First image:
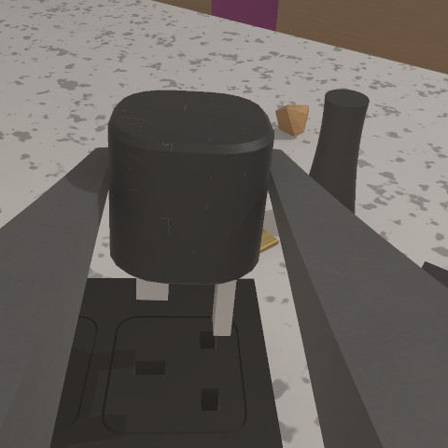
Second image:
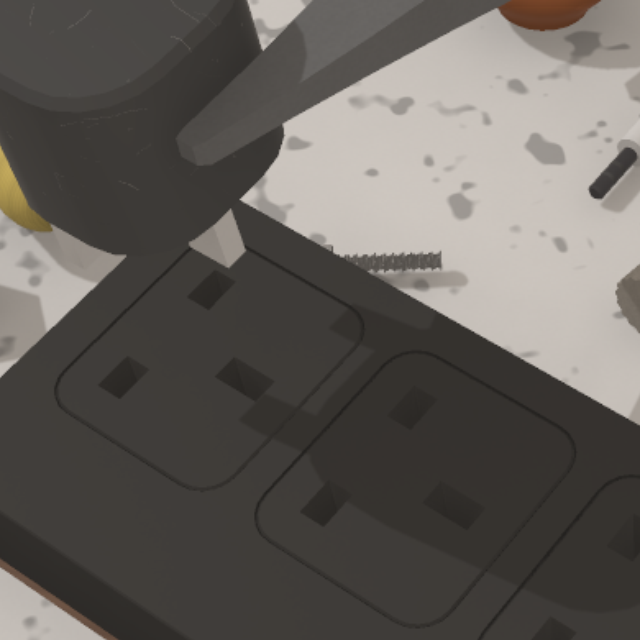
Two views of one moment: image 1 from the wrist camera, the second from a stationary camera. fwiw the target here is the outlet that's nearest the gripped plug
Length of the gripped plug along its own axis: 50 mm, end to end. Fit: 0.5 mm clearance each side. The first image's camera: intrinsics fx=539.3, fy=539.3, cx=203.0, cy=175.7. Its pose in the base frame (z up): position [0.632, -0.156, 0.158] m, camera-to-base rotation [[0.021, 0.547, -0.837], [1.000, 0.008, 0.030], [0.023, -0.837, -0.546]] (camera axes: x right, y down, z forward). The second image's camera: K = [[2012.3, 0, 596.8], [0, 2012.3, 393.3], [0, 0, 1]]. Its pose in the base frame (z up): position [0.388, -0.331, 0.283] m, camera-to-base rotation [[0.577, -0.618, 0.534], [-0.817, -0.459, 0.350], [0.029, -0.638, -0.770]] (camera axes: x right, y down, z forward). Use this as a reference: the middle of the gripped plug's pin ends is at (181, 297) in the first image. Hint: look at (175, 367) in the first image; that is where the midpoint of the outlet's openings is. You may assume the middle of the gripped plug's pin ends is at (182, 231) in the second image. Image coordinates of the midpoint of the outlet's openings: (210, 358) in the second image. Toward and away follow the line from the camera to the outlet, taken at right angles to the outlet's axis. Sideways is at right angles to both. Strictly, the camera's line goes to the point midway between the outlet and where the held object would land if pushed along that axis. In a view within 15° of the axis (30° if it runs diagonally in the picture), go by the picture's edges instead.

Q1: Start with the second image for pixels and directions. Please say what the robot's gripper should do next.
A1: Swing the gripped plug's rear end 2° right, pivoting on its tip. Shift the gripped plug 2.0 mm left and 3.4 mm closer to the camera. Then guide it straight in.
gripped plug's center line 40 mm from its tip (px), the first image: (189, 154)
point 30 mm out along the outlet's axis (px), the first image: (175, 283)
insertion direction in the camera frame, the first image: [-0.02, 0.89, 0.45]
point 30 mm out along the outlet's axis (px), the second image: (173, 244)
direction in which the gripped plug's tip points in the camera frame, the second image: [0.08, 0.57, 0.82]
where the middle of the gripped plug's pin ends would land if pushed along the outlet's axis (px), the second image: (217, 339)
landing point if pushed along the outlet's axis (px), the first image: (181, 377)
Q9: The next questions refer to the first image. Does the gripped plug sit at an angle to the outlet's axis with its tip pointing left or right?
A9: left
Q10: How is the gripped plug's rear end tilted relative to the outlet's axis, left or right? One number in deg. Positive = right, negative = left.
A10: 2
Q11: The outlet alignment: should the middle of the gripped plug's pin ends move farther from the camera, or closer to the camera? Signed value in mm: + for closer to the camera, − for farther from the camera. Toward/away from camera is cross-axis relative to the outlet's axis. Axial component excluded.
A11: -3.6
